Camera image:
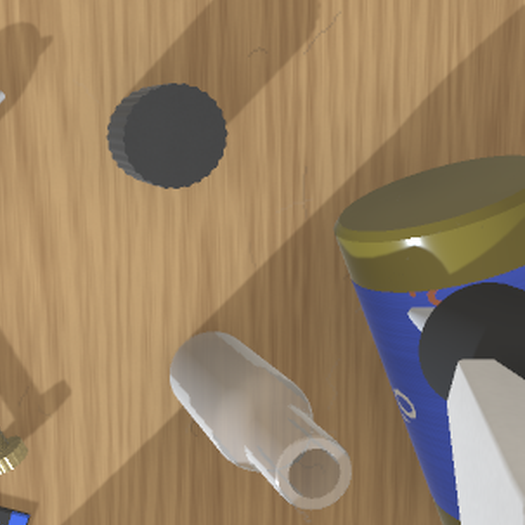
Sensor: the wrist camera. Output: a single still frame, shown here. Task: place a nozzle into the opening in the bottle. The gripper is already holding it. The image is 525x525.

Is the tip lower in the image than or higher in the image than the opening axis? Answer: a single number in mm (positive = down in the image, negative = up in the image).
-42.6
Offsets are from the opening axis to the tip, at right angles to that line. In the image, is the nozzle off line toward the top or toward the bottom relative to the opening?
Toward the top
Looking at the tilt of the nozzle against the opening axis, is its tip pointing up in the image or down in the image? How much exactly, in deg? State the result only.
0.2 degrees up
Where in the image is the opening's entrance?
(314, 473)
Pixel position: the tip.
(414, 313)
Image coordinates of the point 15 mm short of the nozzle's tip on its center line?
(469, 339)
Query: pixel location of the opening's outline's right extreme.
(340, 473)
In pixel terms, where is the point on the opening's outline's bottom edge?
(313, 498)
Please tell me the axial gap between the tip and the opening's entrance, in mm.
34.4
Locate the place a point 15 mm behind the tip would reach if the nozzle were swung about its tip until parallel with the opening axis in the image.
(474, 338)
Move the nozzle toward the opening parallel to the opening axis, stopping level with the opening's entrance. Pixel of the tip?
(317, 272)
